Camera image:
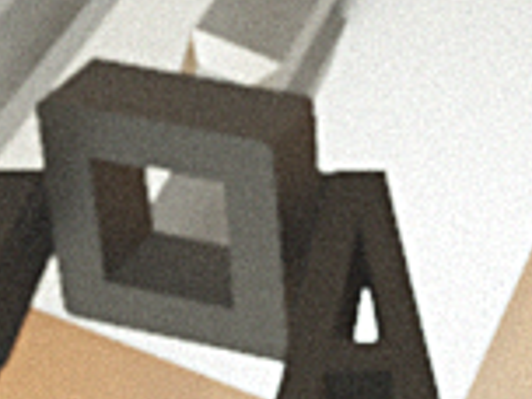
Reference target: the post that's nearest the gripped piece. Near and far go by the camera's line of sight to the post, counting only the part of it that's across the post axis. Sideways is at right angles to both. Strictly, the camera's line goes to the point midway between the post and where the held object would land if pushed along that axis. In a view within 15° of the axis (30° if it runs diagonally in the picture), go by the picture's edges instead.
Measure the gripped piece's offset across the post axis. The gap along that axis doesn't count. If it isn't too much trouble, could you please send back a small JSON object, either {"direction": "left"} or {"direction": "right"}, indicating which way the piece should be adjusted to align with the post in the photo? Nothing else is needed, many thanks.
{"direction": "left"}
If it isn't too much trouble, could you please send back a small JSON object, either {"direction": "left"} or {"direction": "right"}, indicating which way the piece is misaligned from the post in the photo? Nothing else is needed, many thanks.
{"direction": "right"}
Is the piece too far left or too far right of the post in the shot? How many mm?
Right, 3.3 mm
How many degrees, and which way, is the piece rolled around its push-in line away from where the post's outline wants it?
20.7° counterclockwise.
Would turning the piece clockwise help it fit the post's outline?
Yes.
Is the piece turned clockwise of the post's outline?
No.
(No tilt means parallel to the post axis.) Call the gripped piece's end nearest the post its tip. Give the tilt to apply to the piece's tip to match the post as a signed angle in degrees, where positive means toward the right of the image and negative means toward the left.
-9.7°
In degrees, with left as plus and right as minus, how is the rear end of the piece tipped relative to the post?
+9.7°
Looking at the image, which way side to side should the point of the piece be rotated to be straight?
Left
